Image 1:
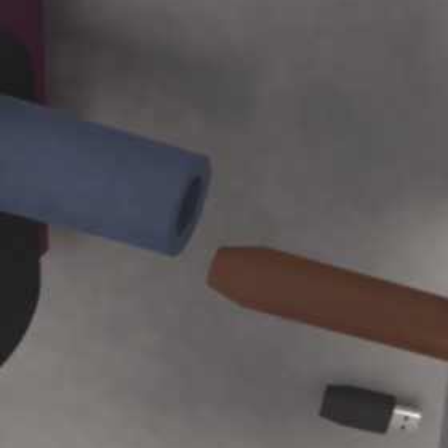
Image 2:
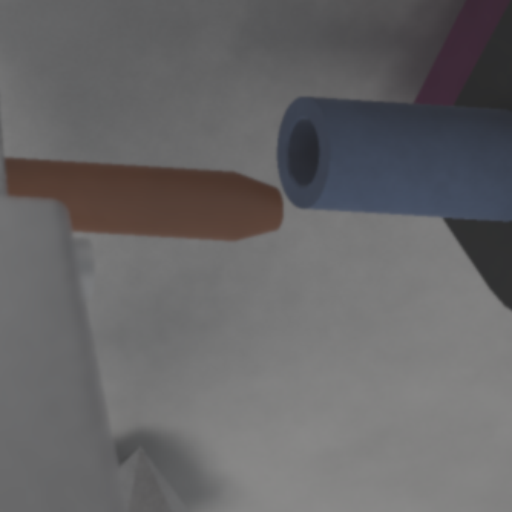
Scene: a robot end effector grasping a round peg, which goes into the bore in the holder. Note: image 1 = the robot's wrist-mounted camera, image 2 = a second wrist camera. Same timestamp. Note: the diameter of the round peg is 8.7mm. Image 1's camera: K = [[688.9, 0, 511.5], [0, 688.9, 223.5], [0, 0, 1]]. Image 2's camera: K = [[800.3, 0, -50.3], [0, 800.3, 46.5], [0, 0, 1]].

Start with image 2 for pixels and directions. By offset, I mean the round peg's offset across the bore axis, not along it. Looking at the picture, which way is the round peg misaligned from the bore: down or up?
Down
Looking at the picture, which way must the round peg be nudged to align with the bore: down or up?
Up
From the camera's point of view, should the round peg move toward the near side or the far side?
Toward the far side.
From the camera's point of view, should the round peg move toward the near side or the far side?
Toward the far side.
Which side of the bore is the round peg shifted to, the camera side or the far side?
The camera side, 8 mm.
